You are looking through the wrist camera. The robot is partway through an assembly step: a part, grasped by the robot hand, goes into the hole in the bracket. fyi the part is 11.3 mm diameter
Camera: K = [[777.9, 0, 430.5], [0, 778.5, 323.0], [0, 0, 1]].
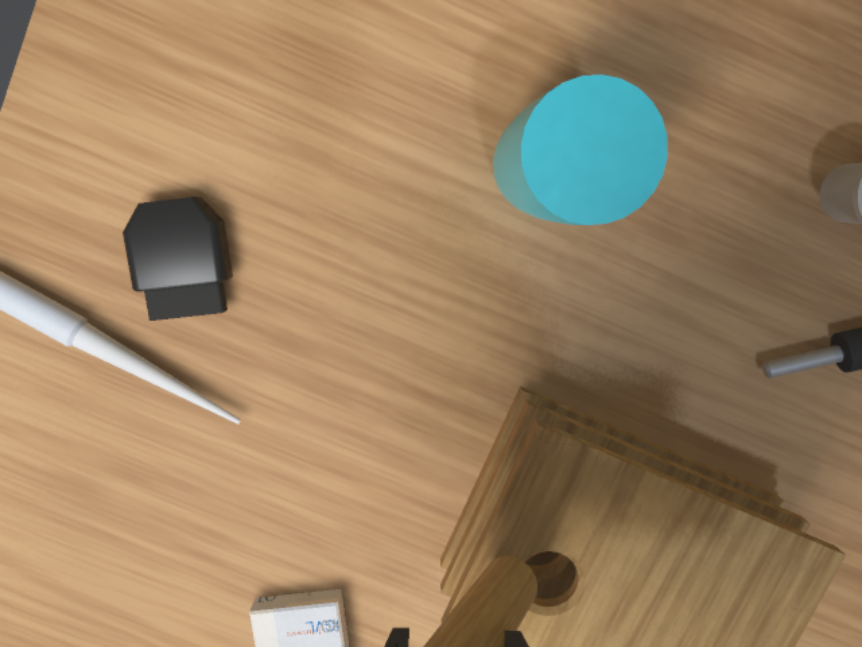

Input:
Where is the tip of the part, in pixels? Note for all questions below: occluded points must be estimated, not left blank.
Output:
[509, 583]
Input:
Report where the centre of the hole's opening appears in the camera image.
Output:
[549, 582]
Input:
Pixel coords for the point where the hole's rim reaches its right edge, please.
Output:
[578, 575]
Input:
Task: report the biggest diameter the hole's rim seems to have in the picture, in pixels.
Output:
60 px
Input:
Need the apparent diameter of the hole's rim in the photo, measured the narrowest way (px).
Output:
55 px
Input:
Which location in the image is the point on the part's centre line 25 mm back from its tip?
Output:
[473, 637]
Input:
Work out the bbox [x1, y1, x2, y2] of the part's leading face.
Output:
[483, 556, 537, 611]
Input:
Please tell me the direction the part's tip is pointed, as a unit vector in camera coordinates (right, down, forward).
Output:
[0.34, -0.05, 0.94]
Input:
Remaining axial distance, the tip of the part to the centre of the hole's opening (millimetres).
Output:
5.3 mm
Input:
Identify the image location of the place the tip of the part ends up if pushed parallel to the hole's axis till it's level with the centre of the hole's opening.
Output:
[507, 571]
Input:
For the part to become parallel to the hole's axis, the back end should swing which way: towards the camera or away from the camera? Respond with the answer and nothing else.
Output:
Away
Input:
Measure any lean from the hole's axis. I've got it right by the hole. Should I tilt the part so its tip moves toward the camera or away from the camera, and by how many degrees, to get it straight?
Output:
Tip toward the camera, 11°
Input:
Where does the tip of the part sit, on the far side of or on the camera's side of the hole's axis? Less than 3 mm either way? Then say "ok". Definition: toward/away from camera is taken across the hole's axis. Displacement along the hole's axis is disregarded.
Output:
Camera's side
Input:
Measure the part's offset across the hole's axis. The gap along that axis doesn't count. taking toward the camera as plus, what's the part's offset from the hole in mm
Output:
+4.6 mm
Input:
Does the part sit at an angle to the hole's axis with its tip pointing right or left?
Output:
Right
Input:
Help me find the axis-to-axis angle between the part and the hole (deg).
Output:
21 degrees
